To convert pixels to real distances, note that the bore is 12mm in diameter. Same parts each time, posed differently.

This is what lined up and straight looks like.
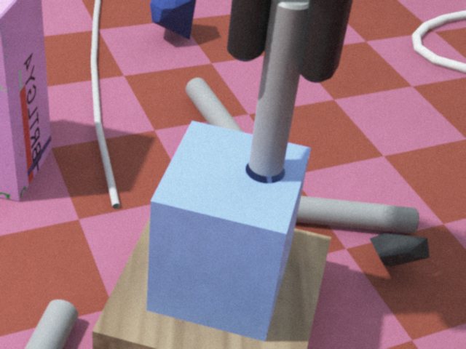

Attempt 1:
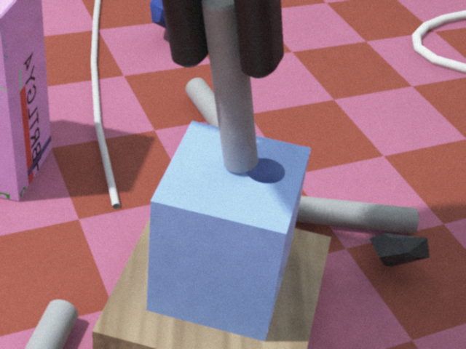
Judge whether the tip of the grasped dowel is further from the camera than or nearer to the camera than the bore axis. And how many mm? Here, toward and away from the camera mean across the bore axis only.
further, 0.6 mm
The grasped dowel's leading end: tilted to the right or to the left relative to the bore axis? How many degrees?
right, 11°
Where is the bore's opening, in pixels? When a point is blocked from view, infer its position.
(265, 170)
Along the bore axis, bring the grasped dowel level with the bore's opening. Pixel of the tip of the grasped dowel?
(240, 165)
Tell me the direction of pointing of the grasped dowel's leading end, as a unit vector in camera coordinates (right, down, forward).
[0.09, 0.74, 0.67]

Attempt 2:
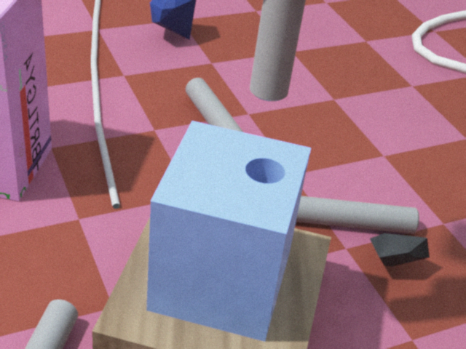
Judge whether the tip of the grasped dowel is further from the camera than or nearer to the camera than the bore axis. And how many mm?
nearer, 4.3 mm
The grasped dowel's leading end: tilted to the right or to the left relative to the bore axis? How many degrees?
left, 1°
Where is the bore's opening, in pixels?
(265, 170)
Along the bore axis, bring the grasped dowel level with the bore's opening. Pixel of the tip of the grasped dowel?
(255, 178)
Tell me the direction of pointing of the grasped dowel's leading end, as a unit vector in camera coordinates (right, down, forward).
[-0.12, 0.80, 0.58]

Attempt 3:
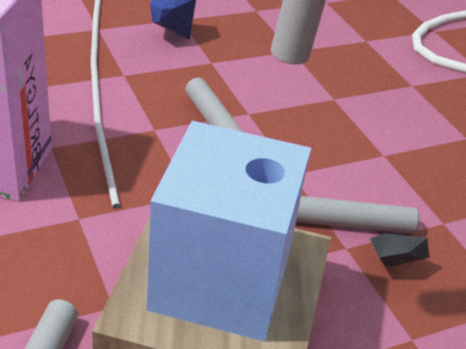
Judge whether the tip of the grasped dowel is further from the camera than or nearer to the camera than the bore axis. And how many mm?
nearer, 0.8 mm
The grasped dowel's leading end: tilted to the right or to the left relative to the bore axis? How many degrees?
left, 5°
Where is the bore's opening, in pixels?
(265, 170)
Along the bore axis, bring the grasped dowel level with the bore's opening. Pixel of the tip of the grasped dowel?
(270, 173)
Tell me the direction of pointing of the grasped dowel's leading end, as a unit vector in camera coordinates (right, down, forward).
[-0.19, 0.78, 0.60]

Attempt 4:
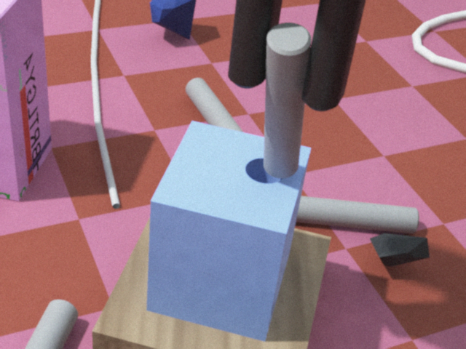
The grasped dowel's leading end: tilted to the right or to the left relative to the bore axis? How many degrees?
right, 4°
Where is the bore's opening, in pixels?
(265, 170)
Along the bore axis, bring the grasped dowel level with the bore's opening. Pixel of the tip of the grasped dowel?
(279, 172)
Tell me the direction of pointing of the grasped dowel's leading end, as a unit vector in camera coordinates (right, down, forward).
[0.02, 0.54, 0.84]

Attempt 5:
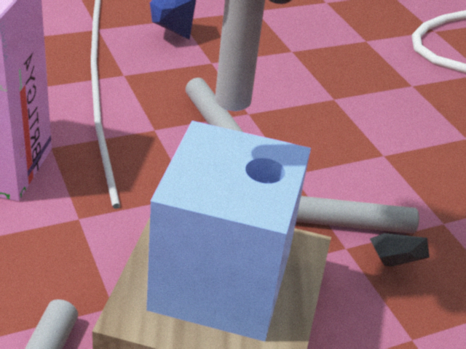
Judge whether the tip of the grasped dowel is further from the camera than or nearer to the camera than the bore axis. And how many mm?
further, 4.5 mm
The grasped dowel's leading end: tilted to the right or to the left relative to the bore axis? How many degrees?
0°
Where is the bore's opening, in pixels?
(265, 170)
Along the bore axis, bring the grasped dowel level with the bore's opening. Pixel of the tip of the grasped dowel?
(226, 155)
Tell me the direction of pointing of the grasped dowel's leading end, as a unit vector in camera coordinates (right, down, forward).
[-0.10, 0.77, 0.64]

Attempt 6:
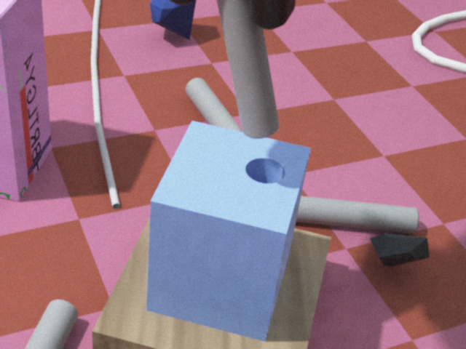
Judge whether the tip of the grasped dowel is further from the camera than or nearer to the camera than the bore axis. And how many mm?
nearer, 4.0 mm
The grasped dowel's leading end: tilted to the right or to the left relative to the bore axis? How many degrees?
right, 17°
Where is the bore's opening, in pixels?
(265, 170)
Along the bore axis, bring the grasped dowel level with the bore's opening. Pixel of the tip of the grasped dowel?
(254, 177)
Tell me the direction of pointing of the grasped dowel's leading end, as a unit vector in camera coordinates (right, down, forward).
[0.18, 0.83, 0.52]
